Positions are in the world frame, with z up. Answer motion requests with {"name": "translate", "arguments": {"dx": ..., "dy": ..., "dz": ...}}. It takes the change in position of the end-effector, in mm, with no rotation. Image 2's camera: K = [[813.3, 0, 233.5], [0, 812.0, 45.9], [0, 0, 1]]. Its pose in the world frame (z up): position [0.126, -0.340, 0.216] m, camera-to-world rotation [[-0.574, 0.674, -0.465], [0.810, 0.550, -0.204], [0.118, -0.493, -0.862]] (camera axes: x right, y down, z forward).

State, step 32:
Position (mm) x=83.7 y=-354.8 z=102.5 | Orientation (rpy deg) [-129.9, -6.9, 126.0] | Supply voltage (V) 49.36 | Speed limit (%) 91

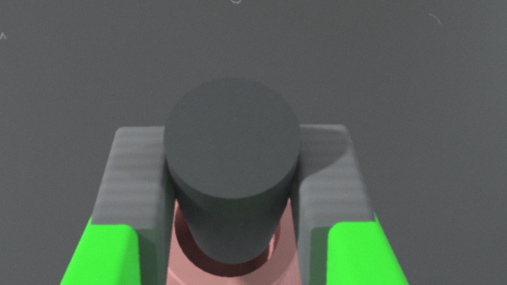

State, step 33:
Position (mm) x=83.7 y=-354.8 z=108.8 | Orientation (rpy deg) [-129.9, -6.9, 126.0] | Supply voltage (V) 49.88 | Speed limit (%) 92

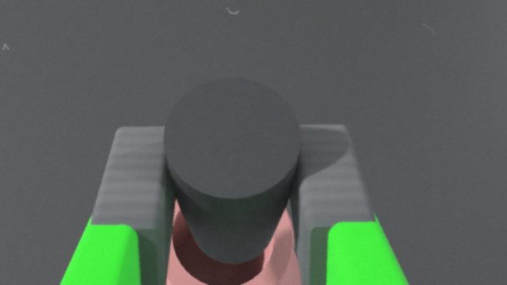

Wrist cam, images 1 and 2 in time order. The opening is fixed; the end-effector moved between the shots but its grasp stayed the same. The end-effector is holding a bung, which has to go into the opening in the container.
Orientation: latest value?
[-129.9, -6.9, 126.0]

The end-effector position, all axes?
x=83.7 y=-354.8 z=108.8

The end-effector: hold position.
{"name": "translate", "arguments": {"dx": 0.0, "dy": 0.0, "dz": 0.0}}

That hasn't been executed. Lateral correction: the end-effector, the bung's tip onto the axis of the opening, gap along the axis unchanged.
{"name": "translate", "arguments": {"dx": -0.4, "dy": -0.9, "dz": 0.0}}

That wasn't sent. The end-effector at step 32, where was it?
x=83.7 y=-354.8 z=102.5
